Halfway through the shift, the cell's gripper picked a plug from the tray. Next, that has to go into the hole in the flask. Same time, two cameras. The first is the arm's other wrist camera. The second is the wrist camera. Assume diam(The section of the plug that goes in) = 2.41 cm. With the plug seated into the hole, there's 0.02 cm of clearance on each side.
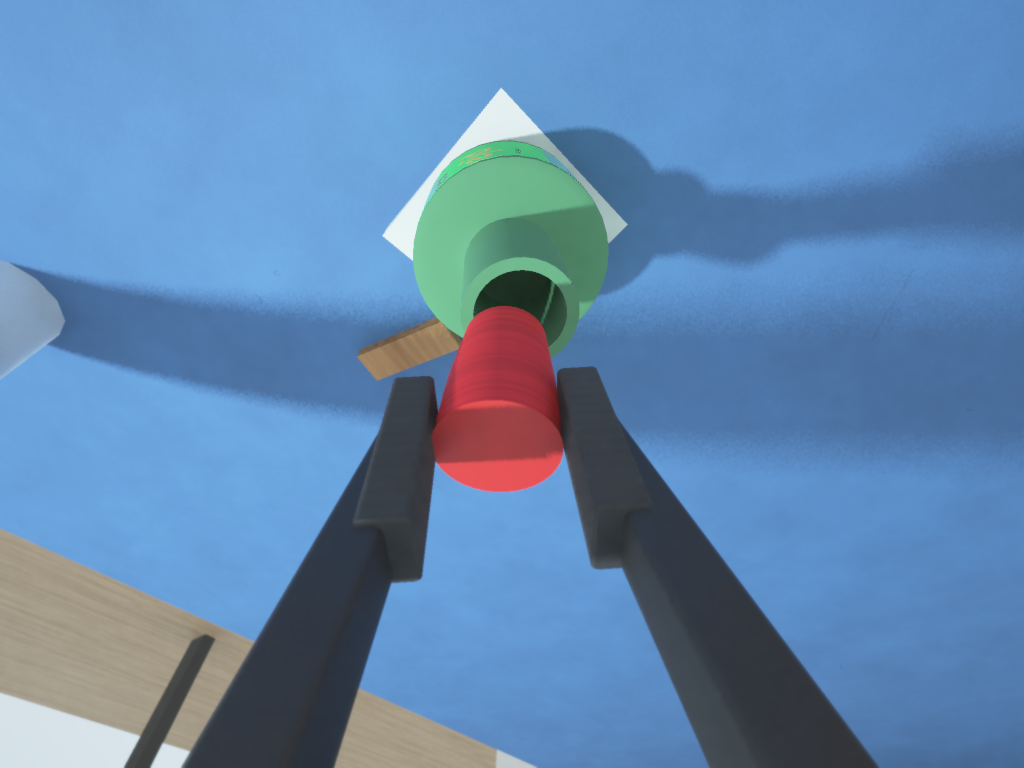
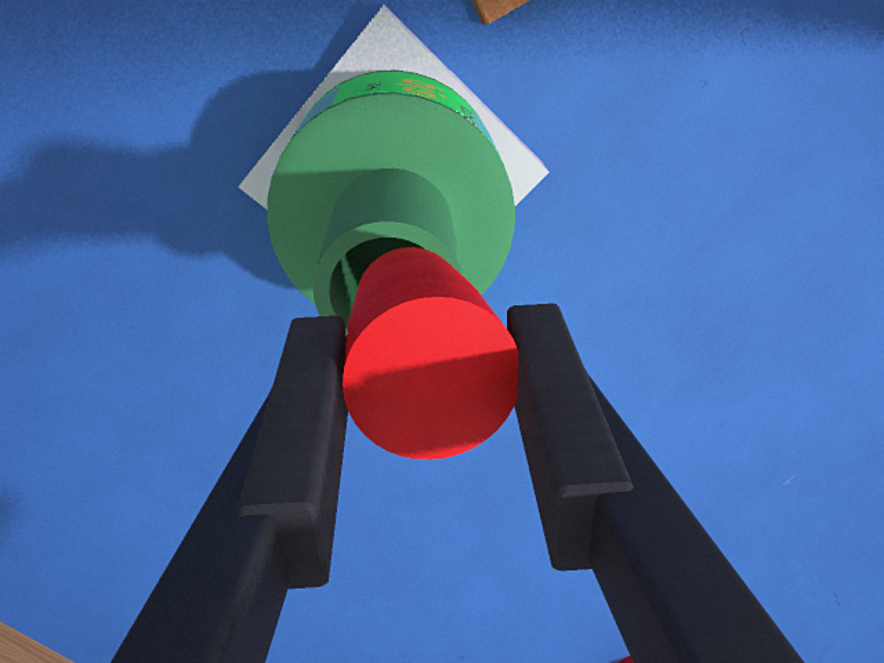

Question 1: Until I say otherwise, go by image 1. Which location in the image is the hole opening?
(520, 315)
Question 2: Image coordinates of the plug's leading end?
(505, 341)
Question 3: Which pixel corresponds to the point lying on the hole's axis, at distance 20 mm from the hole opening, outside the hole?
(526, 352)
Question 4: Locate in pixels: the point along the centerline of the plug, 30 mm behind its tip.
(498, 426)
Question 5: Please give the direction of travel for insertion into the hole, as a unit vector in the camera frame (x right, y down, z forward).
[-0.05, -0.54, 0.84]
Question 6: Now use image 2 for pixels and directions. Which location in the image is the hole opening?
(389, 293)
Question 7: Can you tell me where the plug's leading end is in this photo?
(409, 298)
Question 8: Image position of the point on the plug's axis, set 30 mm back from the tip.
(428, 363)
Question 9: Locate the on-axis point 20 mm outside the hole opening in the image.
(386, 342)
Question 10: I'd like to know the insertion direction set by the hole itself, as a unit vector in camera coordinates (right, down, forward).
[-0.05, -0.49, 0.87]
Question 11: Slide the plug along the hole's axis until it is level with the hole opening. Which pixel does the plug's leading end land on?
(409, 279)
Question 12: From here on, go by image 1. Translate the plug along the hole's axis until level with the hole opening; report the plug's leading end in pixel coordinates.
(503, 326)
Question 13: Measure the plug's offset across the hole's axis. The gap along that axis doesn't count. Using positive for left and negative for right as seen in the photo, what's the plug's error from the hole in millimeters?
+4.6 mm
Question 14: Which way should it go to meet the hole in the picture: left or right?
Right
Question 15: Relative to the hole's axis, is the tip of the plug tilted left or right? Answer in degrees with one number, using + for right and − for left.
6
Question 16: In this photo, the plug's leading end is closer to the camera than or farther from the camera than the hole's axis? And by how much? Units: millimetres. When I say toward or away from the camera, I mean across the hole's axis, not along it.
Farther, 2.4 mm
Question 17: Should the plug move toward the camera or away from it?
toward
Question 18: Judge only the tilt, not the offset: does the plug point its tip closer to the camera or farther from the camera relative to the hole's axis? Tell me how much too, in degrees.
Closer, 7 degrees
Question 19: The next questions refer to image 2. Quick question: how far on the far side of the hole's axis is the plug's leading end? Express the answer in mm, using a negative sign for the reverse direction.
-3.2
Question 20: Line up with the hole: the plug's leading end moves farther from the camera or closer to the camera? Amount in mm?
Farther, 3.2 mm
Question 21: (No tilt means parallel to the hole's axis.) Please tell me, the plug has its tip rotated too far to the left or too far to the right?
Too far to the left.
